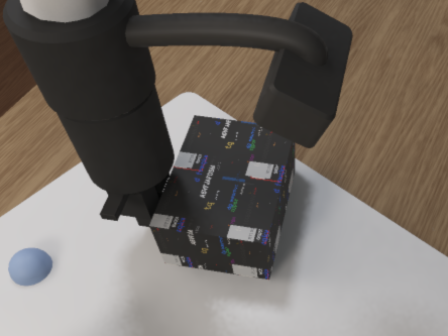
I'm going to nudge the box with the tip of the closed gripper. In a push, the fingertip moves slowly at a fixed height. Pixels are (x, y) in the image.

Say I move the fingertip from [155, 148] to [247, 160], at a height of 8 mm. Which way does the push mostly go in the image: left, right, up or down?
right

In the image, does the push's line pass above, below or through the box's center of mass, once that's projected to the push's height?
Above it

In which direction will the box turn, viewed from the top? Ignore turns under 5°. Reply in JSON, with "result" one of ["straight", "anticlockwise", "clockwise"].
{"result": "clockwise"}
